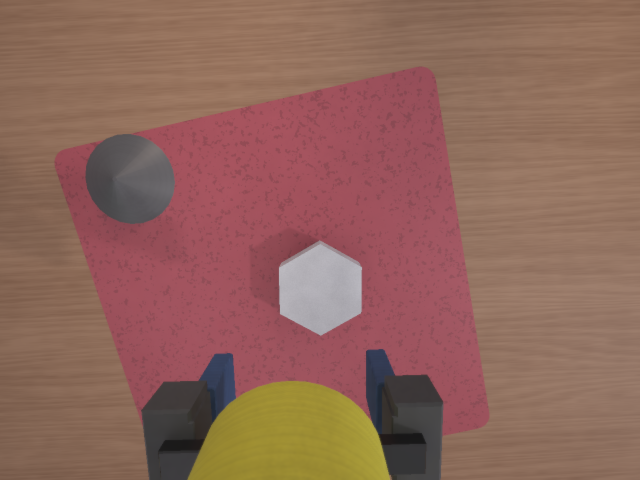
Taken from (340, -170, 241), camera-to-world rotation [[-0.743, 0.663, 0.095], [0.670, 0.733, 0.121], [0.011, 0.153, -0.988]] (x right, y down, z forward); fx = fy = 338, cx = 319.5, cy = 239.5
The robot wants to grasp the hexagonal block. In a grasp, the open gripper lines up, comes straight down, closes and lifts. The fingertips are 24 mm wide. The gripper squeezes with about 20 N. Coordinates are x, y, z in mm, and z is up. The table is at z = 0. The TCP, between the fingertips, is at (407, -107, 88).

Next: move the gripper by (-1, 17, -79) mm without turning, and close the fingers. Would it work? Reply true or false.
false
